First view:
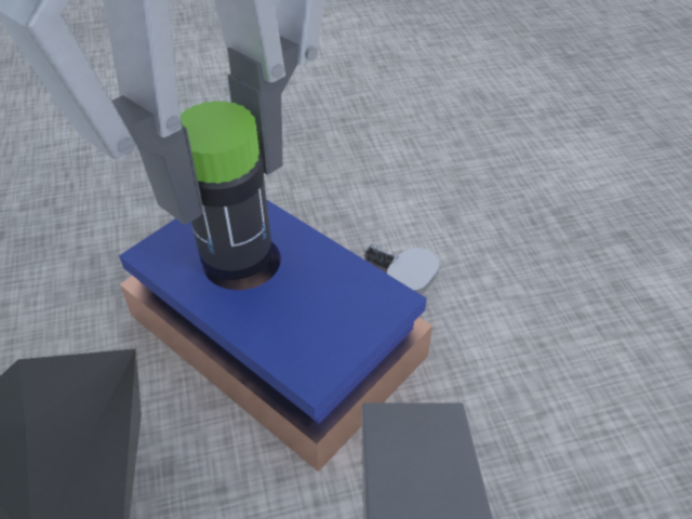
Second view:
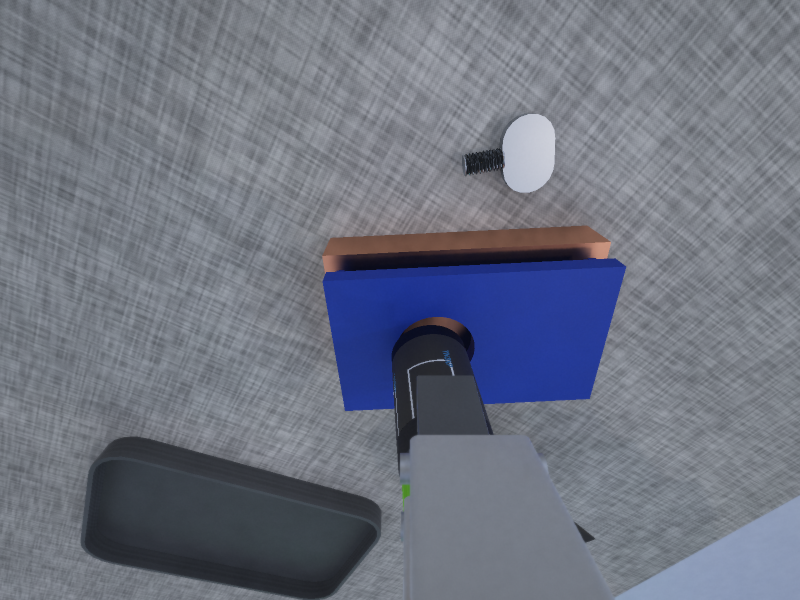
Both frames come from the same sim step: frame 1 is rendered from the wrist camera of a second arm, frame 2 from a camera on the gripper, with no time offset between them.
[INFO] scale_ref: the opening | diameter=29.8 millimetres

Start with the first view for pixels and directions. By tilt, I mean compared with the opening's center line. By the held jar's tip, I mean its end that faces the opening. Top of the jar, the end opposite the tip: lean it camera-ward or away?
Away
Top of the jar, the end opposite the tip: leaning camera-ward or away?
Camera-ward
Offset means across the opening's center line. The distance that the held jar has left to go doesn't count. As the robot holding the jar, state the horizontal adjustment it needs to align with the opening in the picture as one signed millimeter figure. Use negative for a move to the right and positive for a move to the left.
-2 mm
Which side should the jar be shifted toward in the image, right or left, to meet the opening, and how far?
Right, 2 mm
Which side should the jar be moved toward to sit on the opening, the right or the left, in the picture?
right
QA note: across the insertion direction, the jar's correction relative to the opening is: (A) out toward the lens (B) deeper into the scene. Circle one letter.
A
